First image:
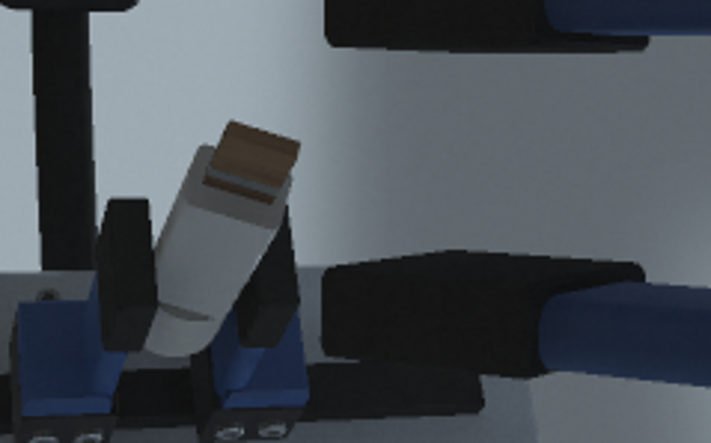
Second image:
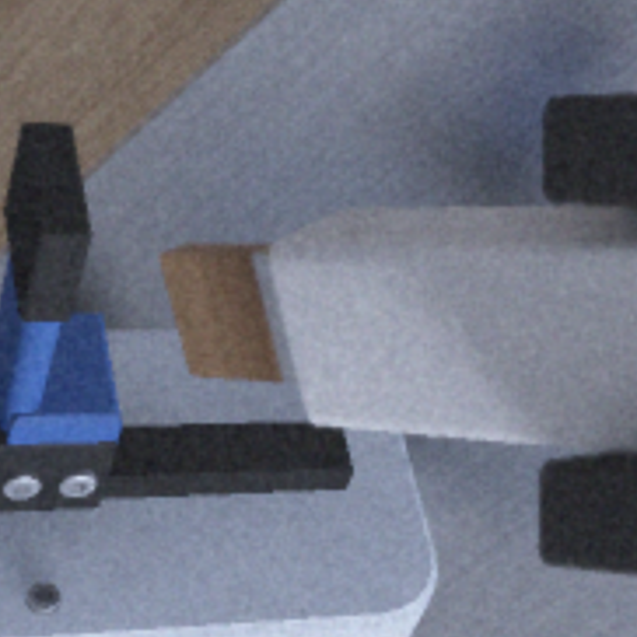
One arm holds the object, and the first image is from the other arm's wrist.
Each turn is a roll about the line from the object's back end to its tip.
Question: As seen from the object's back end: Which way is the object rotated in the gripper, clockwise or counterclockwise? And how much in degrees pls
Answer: counterclockwise, 19 deg

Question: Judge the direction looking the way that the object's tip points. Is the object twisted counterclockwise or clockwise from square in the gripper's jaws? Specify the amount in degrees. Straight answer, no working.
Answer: counterclockwise, 19 deg

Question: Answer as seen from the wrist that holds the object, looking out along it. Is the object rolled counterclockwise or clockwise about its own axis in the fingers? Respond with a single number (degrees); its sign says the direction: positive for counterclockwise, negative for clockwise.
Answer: 19

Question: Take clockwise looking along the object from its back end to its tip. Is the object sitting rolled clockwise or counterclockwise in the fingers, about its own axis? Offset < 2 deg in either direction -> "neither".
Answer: counterclockwise
